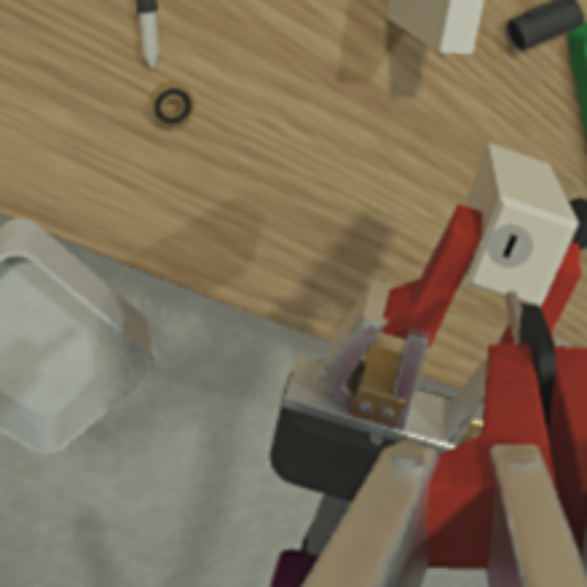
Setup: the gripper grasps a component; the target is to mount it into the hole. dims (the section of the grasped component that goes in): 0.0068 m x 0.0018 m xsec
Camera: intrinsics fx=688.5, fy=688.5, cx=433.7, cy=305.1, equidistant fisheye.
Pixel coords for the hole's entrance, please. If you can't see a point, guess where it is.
(509, 246)
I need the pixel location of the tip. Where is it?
(509, 297)
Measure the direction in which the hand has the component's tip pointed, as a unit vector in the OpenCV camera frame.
[-0.03, -0.43, 0.90]
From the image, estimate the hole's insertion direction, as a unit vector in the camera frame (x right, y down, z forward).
[0.02, -0.45, 0.89]
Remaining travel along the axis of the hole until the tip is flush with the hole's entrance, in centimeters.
2.5 cm
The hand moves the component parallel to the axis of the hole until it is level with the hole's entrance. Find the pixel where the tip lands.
(502, 257)
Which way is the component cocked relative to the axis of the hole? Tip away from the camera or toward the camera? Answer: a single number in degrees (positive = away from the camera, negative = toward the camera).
0
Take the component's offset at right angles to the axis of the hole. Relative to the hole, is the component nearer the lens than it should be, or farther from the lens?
Farther
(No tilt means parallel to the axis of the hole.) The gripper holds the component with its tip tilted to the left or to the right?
The tip is tilted to the left.
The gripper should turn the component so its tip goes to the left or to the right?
So the tip goes to the right.
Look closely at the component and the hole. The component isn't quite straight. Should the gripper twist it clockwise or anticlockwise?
clockwise
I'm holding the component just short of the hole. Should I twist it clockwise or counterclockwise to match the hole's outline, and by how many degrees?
Clockwise, 18 degrees.
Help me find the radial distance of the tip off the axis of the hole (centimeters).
0.4
